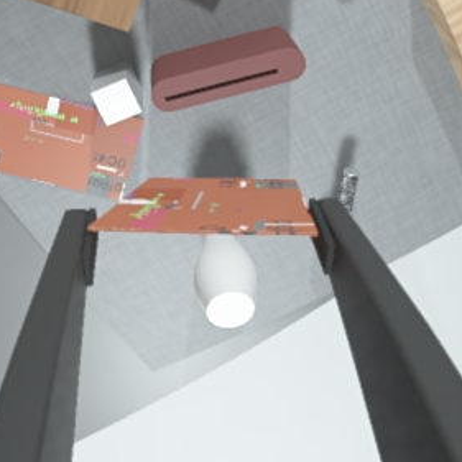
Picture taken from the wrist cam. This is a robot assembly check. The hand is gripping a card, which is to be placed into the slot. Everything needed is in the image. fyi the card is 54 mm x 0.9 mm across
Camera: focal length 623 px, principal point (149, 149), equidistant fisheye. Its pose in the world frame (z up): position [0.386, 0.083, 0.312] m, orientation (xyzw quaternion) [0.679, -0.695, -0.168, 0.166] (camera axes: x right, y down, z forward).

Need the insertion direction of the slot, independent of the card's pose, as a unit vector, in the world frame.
[0.00, 0.00, -1.00]

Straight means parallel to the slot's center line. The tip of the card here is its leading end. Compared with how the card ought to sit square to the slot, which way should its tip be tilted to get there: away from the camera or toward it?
Toward it

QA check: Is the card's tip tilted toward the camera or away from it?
The tip is tilted 23.5° away from the camera.

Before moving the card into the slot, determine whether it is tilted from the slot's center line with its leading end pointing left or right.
Right

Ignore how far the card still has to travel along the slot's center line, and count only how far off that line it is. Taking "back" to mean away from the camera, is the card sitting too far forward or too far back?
too far back

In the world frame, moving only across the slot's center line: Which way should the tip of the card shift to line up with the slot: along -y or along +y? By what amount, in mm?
-y, 8.1 mm

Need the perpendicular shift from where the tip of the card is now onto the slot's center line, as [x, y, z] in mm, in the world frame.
[6.3, -8.1, 0.0]

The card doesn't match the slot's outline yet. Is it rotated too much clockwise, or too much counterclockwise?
It's rotated too much clockwise.

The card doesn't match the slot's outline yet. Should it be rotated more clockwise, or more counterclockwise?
It should be rotated more counterclockwise.
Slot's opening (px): (221, 85)
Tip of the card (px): (221, 179)
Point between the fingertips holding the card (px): (203, 217)
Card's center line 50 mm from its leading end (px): (211, 204)
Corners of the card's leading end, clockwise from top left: (152, 177), (291, 179), (291, 181), (153, 180)
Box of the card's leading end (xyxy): [152, 177, 291, 181]
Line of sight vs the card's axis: 8.8°
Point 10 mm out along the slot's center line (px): (223, 93)
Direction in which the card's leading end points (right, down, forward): [0.17, -0.09, 0.98]
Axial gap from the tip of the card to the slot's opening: 78.4 mm
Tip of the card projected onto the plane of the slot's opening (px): (204, 97)
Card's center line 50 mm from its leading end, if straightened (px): (238, 263)
